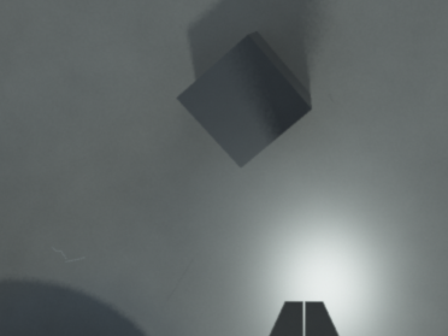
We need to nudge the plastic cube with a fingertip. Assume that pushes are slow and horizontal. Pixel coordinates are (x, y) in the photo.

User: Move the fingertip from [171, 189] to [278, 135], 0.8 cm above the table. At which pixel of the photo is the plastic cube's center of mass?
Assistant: [249, 96]

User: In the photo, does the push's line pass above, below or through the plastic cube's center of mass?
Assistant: Below it

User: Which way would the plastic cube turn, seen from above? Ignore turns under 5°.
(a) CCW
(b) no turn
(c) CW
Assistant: a
